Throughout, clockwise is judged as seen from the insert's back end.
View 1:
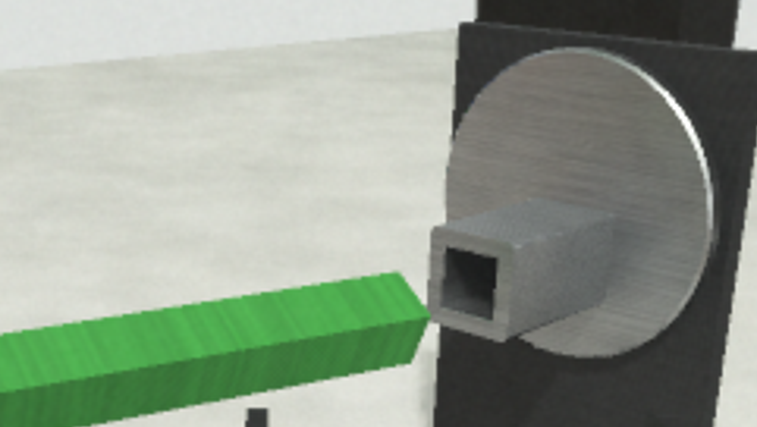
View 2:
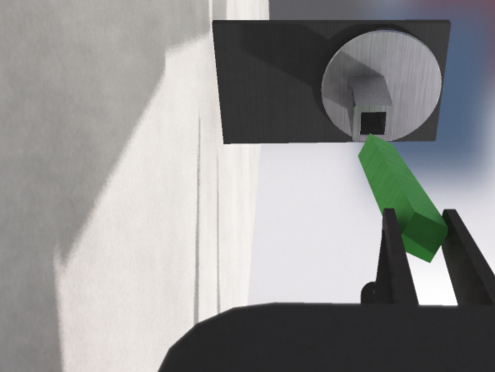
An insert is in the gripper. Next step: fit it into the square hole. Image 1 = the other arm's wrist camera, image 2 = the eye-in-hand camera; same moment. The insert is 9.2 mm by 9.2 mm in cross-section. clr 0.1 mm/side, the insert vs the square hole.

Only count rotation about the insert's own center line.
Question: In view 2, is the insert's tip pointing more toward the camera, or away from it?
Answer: Away
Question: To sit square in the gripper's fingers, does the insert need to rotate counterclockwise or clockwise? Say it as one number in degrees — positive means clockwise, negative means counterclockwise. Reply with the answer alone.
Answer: -26
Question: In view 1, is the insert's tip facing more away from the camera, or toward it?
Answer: Away
